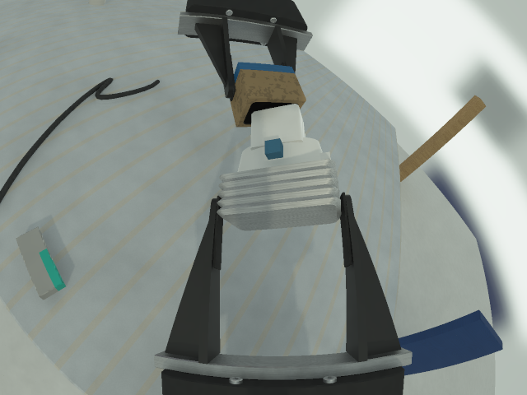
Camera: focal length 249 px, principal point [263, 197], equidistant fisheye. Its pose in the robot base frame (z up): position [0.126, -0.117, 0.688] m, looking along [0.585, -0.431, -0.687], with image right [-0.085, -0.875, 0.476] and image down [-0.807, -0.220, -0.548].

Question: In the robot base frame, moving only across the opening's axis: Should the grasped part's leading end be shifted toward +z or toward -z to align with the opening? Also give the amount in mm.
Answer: -z, 2.5 mm

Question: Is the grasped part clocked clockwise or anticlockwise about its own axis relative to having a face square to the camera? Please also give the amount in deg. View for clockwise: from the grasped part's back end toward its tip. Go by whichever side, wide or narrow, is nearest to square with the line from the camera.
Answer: anticlockwise, 13 deg

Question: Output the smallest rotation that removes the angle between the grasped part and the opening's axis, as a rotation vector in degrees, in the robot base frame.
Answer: [-4, 1, 15]

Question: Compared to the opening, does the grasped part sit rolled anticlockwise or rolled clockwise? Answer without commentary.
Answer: anticlockwise

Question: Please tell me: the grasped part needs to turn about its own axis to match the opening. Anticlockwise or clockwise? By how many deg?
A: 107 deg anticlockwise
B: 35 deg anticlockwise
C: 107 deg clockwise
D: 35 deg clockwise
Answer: D

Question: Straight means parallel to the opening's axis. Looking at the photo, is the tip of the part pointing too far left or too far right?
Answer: It's pointing too far right.

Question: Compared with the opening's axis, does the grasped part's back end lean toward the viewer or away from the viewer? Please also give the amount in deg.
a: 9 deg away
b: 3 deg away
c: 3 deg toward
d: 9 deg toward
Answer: d

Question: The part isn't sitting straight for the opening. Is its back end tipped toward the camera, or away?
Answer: Toward

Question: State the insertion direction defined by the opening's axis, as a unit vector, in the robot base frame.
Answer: [0.93, 0.30, 0.22]

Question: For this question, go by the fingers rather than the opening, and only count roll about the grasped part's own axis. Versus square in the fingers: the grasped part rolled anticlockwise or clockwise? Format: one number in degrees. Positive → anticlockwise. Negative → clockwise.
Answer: 13

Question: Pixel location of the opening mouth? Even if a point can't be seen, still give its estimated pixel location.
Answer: [270, 113]

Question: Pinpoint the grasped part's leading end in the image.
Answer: [278, 117]

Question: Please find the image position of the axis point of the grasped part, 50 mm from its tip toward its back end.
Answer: [281, 204]

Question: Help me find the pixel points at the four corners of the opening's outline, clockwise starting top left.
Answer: [252, 102], [299, 103], [285, 123], [243, 124]

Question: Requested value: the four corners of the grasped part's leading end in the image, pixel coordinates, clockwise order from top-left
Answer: [252, 112], [297, 103], [302, 123], [261, 130]

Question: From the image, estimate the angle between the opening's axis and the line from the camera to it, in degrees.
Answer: 57 deg

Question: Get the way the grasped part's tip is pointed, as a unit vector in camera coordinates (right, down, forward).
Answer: [0.00, -0.93, 0.38]

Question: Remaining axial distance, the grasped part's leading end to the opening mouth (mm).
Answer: 3.8 mm

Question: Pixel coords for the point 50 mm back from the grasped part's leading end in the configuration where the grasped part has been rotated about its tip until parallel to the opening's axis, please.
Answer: [305, 205]

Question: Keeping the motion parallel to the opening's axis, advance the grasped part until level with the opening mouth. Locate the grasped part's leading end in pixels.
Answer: [276, 111]

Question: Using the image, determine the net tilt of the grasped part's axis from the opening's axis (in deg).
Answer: 15 deg
